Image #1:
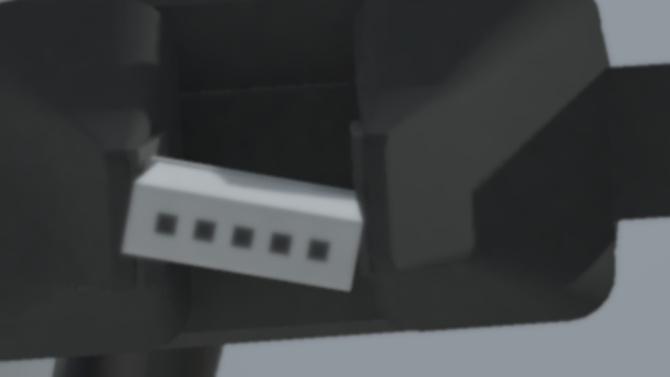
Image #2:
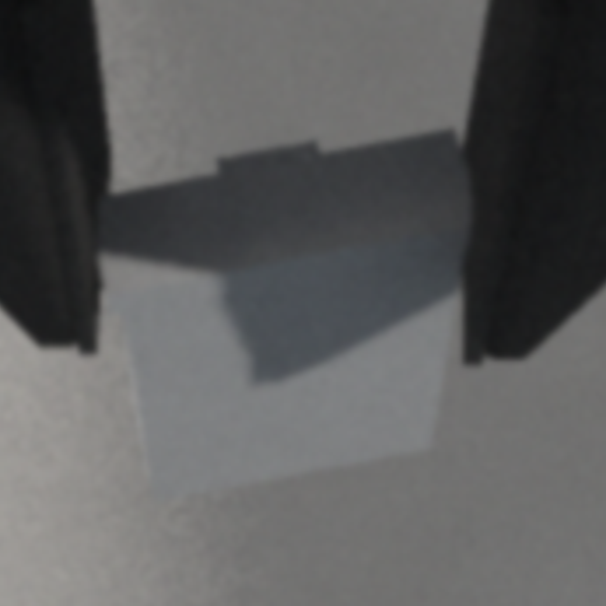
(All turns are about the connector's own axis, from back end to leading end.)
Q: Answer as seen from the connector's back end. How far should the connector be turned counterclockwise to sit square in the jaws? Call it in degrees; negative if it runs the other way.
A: -14
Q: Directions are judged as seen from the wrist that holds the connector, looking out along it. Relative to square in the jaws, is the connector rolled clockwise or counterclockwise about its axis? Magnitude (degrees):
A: Counterclockwise, 14 deg
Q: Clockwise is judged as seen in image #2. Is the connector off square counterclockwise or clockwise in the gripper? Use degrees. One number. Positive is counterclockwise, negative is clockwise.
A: 14
